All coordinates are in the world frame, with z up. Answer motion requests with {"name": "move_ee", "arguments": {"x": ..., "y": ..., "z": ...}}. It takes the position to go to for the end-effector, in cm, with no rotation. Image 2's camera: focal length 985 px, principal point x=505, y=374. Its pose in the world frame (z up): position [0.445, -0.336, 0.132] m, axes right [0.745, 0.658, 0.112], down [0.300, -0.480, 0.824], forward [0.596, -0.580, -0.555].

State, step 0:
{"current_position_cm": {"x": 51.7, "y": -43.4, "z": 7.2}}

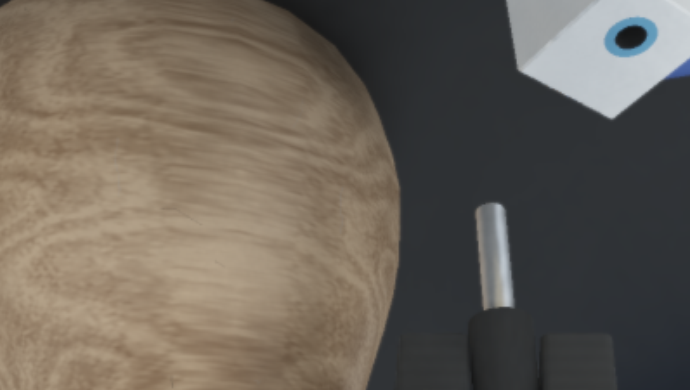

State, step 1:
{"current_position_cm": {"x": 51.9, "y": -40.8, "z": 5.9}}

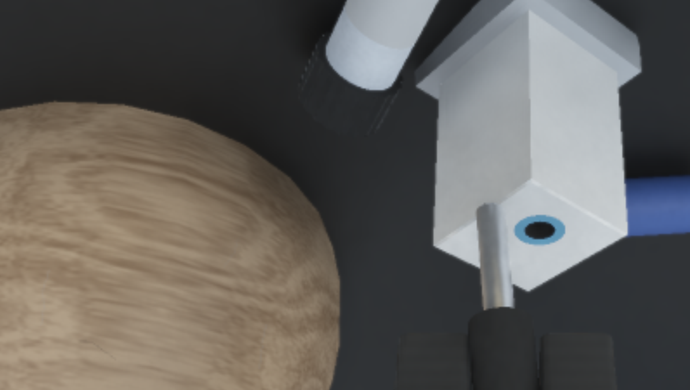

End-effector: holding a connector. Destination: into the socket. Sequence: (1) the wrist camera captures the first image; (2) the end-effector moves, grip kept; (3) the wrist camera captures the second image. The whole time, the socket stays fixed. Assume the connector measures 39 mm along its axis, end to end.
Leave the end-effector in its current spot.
{"name": "move_ee", "arguments": {"x": 51.9, "y": -40.8, "z": 5.9}}

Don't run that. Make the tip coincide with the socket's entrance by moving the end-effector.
{"name": "move_ee", "arguments": {"x": 52.9, "y": -40.8, "z": 5.7}}
